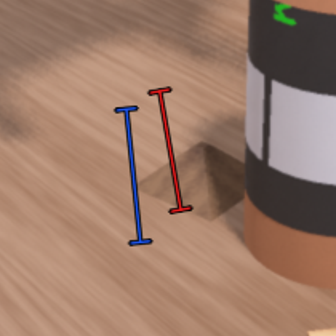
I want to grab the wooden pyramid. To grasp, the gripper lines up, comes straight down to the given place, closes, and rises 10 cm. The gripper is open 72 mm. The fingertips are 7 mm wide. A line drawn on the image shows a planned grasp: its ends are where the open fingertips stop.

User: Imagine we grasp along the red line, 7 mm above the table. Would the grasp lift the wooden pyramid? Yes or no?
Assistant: No
